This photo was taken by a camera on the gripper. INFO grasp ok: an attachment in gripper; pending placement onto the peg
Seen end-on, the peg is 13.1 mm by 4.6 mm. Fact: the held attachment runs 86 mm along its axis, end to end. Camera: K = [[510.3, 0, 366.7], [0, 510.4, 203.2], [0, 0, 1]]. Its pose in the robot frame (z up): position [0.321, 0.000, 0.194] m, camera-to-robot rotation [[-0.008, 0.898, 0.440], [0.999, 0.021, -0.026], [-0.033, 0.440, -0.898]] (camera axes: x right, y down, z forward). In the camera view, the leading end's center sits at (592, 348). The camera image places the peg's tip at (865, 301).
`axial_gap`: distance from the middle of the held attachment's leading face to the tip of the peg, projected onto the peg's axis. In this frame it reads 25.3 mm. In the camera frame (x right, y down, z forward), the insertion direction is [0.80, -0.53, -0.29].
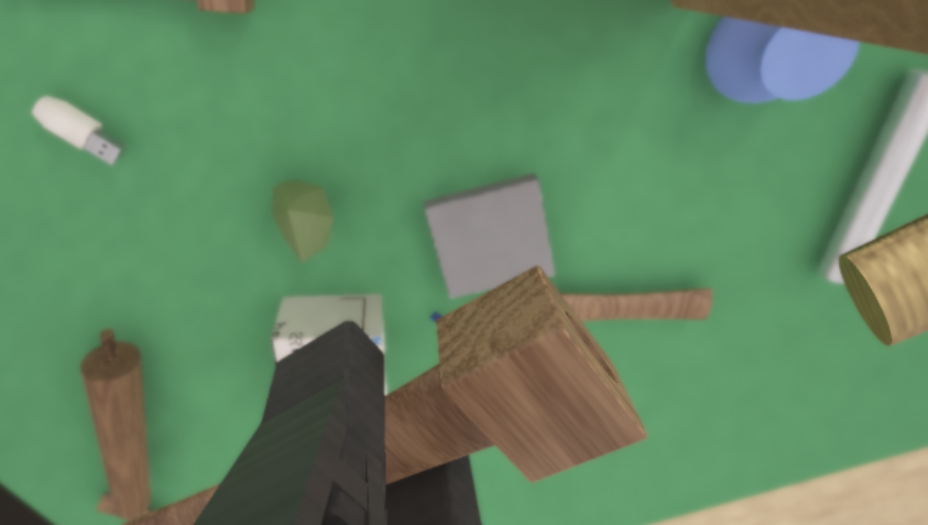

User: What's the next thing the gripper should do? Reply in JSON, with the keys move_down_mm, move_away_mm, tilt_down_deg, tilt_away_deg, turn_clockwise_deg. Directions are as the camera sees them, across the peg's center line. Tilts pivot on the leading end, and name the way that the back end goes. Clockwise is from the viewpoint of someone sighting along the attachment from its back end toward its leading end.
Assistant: {"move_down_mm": 7.3, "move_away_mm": -3.9, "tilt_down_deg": 1, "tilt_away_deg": -2, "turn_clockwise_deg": 0}
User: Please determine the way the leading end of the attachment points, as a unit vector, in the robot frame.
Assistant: [-0.62, 0.78, 0.04]
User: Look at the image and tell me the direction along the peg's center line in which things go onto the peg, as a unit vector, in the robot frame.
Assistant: [-0.61, 0.79, 0.00]
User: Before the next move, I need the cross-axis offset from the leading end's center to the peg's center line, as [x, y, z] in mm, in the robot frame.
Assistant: [1.5, 1.2, 8.1]
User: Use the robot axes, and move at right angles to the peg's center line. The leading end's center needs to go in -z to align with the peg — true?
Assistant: No
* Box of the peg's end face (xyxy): [838, 254, 892, 345]
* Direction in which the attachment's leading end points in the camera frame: [0.78, -0.53, -0.33]
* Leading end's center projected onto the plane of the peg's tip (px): (799, 246)
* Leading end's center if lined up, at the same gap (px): (625, 407)
